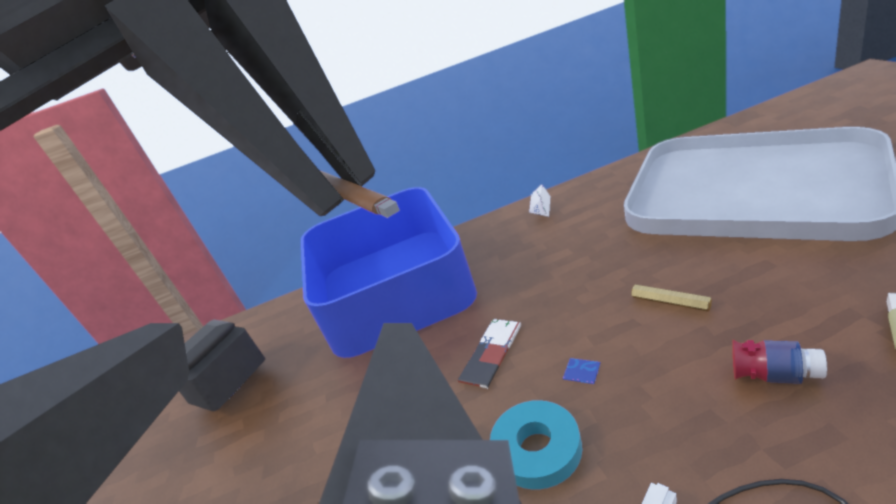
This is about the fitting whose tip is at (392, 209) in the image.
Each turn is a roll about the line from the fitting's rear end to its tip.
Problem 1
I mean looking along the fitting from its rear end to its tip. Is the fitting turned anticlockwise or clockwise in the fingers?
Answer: anticlockwise
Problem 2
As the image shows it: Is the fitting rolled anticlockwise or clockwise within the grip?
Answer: clockwise
